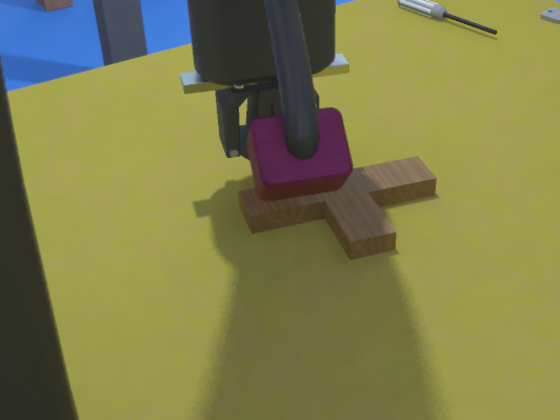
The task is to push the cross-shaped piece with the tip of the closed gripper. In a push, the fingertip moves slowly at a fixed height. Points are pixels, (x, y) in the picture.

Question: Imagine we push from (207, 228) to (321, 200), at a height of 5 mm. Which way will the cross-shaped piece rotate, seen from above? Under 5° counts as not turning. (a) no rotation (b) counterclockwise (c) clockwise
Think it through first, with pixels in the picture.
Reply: In the picture, it goes mostly right.
The center of mass is at (338, 193).
The push's line passes through the center of mass.
Pushing right, through the center of mass, slides it with almost no turn.
Answer: a
